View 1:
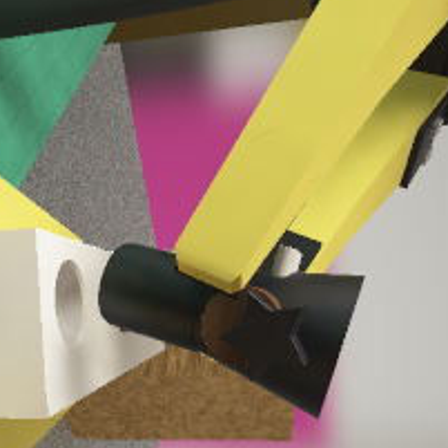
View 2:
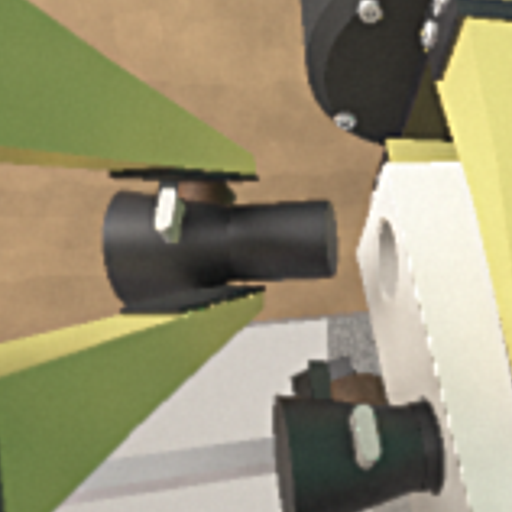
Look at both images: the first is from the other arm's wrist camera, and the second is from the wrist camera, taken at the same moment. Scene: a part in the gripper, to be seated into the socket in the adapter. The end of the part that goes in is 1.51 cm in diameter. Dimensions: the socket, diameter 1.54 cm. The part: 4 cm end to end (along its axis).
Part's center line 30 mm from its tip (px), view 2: (178, 246)
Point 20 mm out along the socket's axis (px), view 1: (175, 300)
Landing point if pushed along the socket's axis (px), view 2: (385, 236)
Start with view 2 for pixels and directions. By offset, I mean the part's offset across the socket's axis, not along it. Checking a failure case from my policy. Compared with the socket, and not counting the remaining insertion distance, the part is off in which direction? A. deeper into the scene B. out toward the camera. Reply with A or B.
B
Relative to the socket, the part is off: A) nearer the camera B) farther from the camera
A
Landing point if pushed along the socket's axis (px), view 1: (64, 286)
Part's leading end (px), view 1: (119, 283)
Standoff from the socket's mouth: 10.5 mm
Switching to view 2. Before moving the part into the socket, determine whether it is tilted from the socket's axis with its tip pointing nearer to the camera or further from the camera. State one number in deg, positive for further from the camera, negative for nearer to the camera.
-21
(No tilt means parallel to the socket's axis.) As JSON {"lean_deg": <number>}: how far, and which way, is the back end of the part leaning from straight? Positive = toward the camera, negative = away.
{"lean_deg": -21}
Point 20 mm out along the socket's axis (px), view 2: (283, 266)
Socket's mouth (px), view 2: (385, 260)
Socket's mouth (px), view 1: (72, 304)
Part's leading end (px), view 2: (332, 238)
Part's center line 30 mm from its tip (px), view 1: (281, 331)
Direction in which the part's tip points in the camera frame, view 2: [1.00, -0.04, -0.09]
